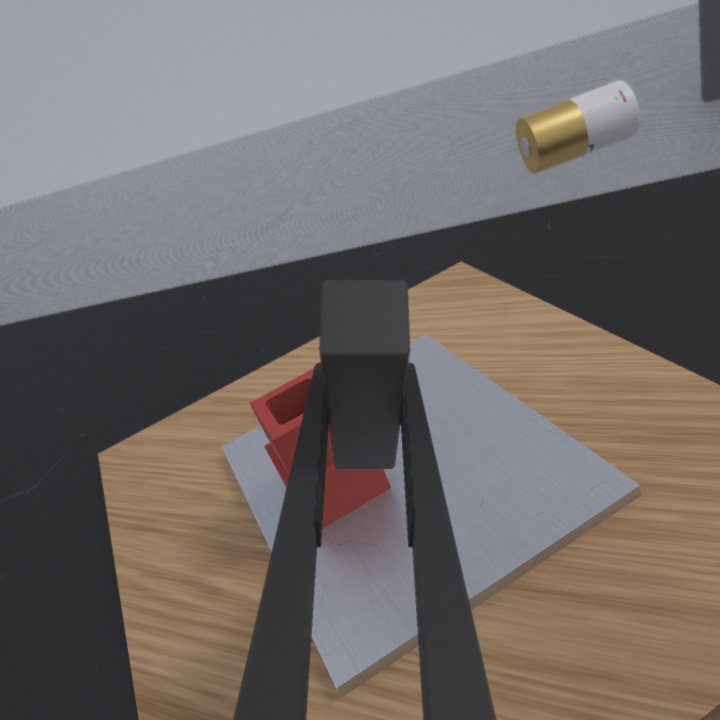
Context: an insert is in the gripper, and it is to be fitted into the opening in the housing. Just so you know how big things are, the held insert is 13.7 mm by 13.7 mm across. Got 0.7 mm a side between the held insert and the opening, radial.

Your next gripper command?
Swing the insert's top 6 degrees left and 33 degrees away from the camera, pivoting on its tip. Roll it 31 degrees counterclockwise, as seen from its top. Shift the insert 11.8 mm left and 37.3 mm away from the camera. Then guide it straight in.
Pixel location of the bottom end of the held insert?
(364, 440)
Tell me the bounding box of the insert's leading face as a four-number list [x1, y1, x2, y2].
[333, 412, 395, 469]
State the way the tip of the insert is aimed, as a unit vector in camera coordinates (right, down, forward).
[0.00, 0.47, 0.88]
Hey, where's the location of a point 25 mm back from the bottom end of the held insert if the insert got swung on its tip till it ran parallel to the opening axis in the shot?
(328, 352)
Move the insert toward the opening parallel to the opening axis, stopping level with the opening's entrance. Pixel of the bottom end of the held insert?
(372, 460)
